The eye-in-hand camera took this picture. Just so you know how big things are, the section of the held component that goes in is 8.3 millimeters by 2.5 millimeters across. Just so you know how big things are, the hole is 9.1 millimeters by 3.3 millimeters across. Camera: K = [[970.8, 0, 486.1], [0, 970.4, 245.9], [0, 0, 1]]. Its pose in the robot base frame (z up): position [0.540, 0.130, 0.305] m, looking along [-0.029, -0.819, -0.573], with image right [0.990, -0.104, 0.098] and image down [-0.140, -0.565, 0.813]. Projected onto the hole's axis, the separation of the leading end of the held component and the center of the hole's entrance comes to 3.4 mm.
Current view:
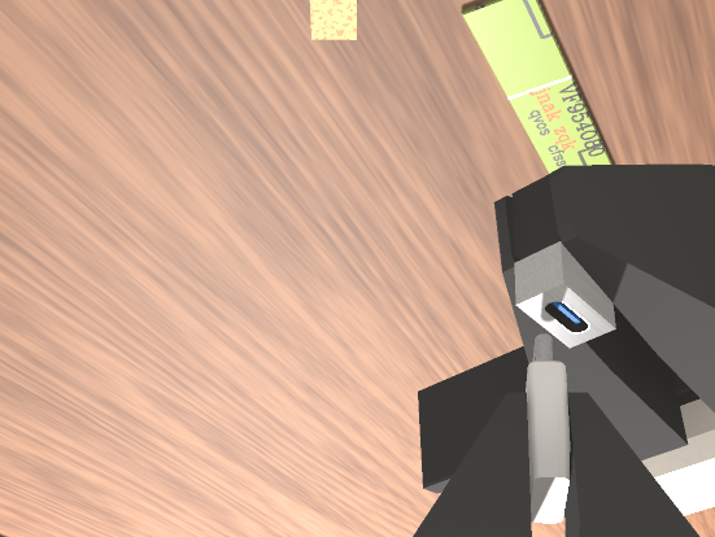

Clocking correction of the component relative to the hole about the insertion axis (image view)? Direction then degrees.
CCW 39 deg
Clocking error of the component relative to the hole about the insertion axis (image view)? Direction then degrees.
CW 39 deg
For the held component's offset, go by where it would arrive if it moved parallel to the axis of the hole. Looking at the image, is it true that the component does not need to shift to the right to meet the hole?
No
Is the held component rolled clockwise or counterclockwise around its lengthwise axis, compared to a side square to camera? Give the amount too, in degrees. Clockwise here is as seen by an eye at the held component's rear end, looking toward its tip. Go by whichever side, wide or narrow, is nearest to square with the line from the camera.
5 deg clockwise
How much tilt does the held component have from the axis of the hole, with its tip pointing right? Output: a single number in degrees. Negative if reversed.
0
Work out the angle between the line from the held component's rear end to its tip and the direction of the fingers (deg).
4
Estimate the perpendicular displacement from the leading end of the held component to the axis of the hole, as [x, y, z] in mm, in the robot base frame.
[4.1, 3.1, 0.0]
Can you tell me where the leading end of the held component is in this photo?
(542, 349)
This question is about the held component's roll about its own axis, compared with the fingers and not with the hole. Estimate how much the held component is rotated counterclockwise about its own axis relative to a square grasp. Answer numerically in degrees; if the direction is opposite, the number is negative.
-2
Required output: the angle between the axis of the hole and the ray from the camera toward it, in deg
54
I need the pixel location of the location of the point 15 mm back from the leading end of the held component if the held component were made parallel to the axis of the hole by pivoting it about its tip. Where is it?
(546, 438)
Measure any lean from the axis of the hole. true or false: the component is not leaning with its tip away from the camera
false
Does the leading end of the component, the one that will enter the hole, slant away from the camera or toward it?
away
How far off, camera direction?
3 mm too far from the camera.
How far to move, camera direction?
3 mm toward the camera.
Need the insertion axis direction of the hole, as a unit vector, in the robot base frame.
[0.08, -0.10, -0.99]
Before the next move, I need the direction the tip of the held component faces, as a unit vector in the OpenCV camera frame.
[0.00, -0.74, 0.67]
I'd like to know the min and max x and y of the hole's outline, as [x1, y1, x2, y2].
[544, 301, 588, 332]
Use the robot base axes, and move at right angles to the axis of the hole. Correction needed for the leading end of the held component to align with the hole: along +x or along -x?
+x
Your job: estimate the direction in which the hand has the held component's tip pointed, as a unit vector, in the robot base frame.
[0.09, -0.13, -0.99]
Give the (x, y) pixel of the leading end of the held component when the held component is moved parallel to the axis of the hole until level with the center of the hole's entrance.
(541, 330)
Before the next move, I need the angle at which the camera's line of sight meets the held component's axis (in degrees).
54
